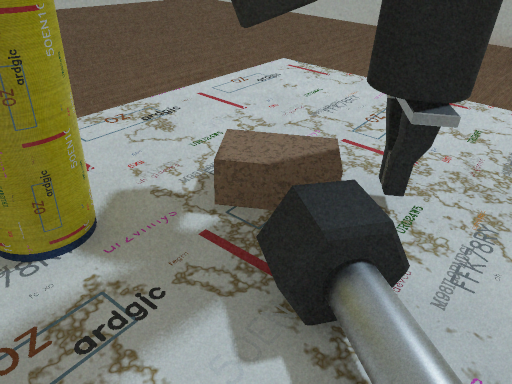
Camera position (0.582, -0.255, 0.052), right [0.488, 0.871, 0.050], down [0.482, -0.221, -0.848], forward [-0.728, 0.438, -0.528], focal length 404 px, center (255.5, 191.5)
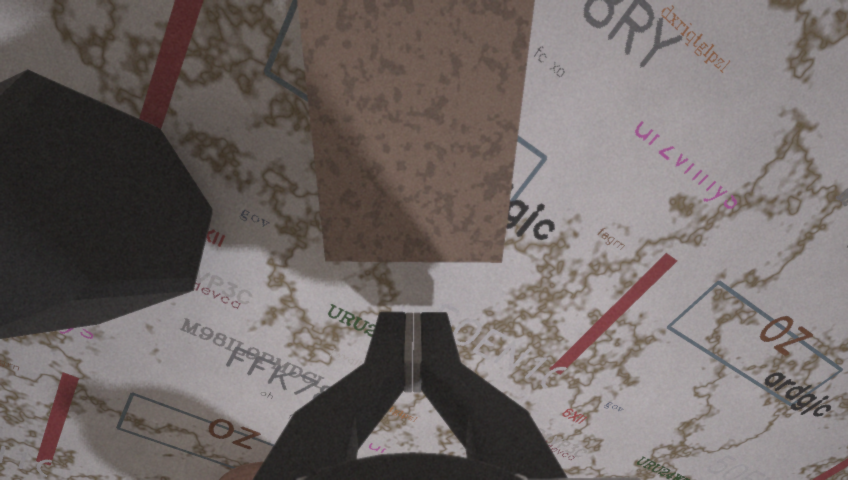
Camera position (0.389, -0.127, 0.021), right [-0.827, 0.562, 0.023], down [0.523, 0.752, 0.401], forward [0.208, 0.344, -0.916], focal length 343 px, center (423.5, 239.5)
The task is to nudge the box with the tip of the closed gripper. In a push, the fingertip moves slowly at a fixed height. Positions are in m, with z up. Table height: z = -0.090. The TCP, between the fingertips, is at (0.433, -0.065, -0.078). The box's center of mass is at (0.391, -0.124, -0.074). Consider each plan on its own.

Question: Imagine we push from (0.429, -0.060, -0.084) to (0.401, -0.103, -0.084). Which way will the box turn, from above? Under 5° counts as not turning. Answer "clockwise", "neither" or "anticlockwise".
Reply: neither

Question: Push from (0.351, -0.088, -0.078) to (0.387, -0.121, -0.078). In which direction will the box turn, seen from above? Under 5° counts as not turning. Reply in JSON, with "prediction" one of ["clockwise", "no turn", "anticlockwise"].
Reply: {"prediction": "no turn"}

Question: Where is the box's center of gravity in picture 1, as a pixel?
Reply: (278, 170)
